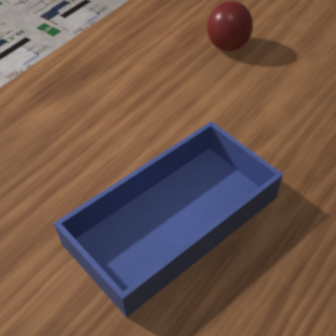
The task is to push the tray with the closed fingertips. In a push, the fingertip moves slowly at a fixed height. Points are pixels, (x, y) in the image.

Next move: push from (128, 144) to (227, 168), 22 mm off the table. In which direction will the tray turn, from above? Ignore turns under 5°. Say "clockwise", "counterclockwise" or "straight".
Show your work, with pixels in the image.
In the image, it goes mostly right.
The center of mass is at (173, 213). Projected to the push's height, it's at (172, 204).
The push's line passes above the center of mass.
Pushing right, above the center of mass, turns it clockwise.
Answer: clockwise
